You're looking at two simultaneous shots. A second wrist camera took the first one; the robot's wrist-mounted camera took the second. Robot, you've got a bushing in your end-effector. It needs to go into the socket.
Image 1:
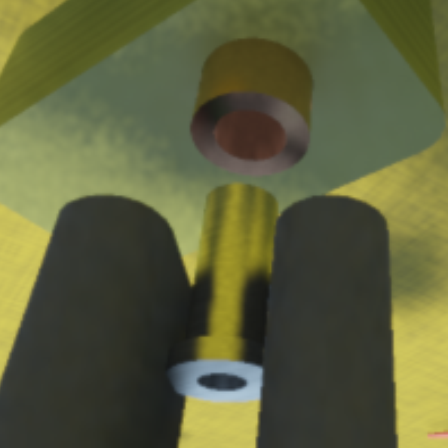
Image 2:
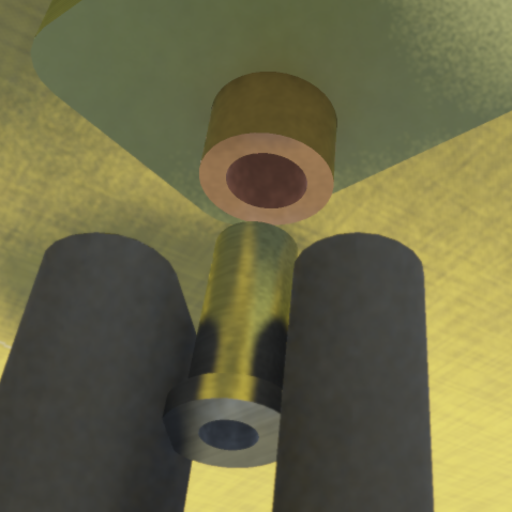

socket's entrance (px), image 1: [250, 136]
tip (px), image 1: [242, 204]
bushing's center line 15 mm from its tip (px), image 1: [226, 349]
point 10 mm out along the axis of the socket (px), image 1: [240, 210]
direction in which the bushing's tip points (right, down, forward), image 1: [0.00, -0.81, 0.59]
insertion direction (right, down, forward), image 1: [0.00, -0.76, 0.65]
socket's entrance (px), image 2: [266, 181]
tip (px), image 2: [257, 250]
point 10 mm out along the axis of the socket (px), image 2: [255, 265]
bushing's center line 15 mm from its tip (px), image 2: [234, 399]
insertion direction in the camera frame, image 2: [0.00, -0.76, 0.65]
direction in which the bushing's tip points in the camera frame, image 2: [0.00, -0.71, 0.70]
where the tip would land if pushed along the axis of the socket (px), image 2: [266, 177]
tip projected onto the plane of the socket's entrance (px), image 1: [250, 140]
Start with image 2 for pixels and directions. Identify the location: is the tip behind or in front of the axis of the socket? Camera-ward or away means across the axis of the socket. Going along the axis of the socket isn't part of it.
in front
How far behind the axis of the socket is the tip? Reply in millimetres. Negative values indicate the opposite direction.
-0.6
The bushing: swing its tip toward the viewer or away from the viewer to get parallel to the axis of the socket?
toward
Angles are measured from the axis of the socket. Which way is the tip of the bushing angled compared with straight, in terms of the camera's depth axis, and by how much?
Away from the camera, 4°
